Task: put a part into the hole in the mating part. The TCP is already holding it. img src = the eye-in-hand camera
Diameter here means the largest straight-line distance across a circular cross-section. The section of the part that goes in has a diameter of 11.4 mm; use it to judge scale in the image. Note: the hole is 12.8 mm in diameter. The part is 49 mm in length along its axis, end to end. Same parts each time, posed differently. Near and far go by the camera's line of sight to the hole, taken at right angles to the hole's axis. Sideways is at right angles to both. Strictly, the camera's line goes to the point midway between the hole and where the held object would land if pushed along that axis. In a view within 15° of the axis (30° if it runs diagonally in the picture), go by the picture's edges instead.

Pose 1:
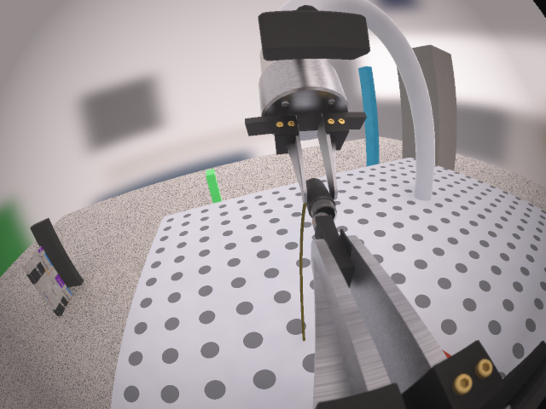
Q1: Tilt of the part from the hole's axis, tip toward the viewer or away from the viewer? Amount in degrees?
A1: 0°
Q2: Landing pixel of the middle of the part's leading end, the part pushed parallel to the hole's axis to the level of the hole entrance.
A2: [319, 216]
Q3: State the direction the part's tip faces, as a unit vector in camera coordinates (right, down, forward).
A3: [0.02, -0.47, 0.88]

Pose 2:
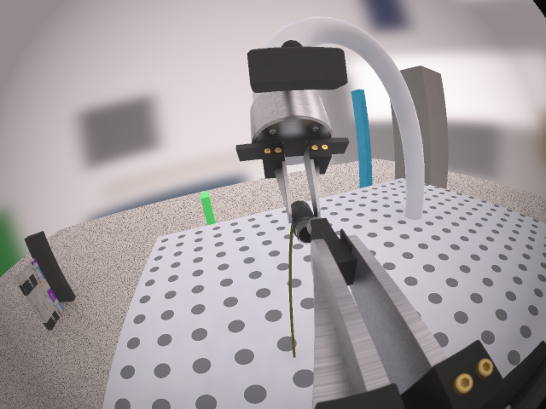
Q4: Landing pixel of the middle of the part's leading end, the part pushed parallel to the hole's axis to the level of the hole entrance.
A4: [312, 218]
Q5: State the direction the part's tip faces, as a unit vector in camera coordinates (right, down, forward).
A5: [-0.06, -0.36, 0.93]

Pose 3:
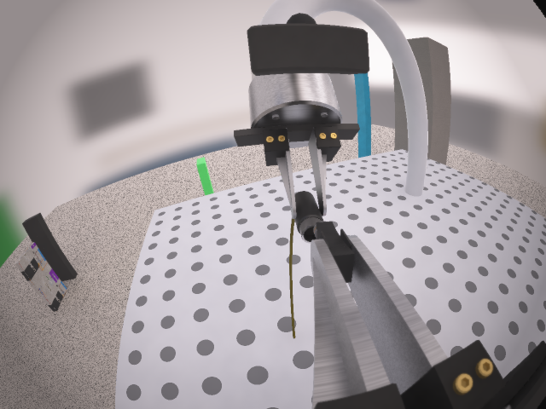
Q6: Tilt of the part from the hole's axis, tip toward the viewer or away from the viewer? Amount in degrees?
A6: Away, 18°
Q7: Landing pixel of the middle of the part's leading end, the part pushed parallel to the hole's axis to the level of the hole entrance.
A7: [321, 227]
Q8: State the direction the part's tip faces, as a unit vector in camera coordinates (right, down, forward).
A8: [0.07, -0.25, 0.97]

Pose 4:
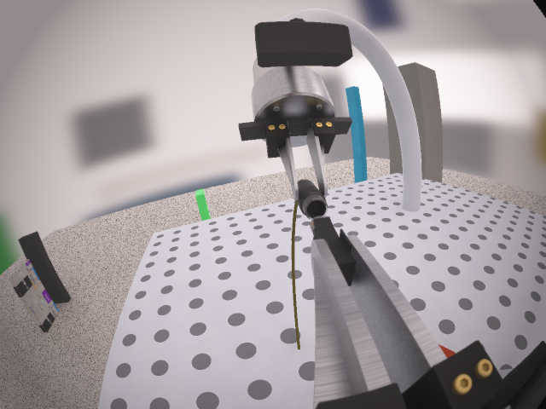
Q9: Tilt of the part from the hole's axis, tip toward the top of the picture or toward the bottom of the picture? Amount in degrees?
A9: Up, 1°
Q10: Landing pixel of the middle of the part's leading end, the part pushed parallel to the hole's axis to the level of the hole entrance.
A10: [314, 216]
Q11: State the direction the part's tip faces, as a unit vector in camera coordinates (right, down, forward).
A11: [0.00, -0.39, 0.92]

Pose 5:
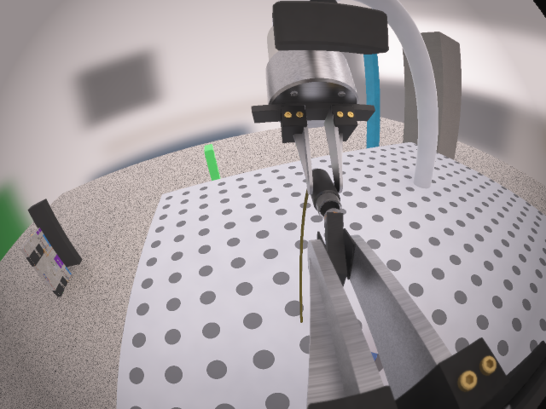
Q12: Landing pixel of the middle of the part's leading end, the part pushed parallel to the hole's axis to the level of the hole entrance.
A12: [330, 207]
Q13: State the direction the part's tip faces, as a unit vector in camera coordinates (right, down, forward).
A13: [0.24, -0.58, 0.78]

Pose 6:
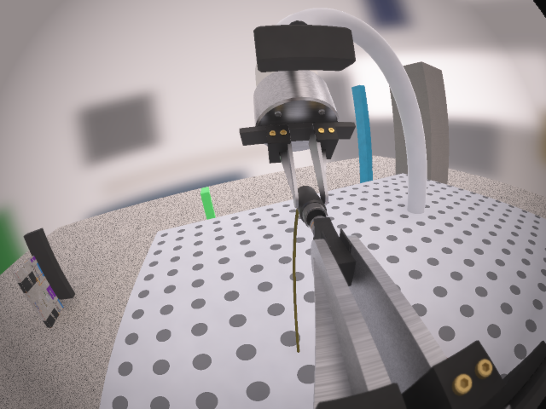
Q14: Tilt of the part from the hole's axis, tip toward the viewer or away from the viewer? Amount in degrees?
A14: 0°
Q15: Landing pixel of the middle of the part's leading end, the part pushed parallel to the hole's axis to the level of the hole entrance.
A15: [316, 218]
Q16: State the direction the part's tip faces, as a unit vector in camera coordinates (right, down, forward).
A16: [0.00, -0.39, 0.92]

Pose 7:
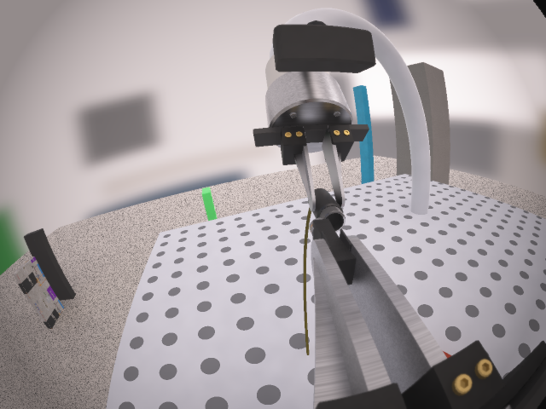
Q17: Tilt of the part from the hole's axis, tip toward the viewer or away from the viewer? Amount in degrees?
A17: Away, 2°
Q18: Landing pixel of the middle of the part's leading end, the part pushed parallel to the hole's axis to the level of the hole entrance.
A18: [316, 223]
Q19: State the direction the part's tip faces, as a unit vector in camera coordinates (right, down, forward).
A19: [-0.01, -0.34, 0.94]

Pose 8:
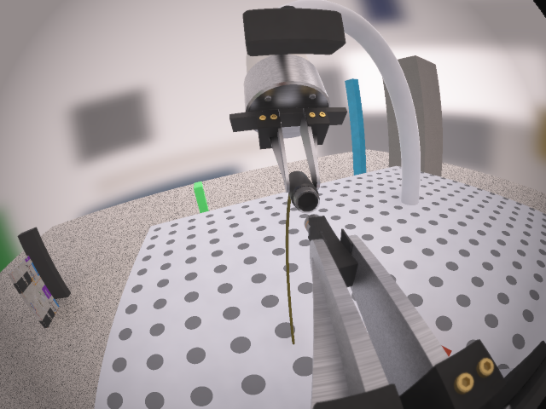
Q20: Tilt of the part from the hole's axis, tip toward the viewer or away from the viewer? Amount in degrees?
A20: Toward, 4°
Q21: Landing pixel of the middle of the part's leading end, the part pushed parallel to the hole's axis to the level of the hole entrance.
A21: [309, 214]
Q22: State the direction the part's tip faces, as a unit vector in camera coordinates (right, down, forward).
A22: [-0.12, -0.44, 0.89]
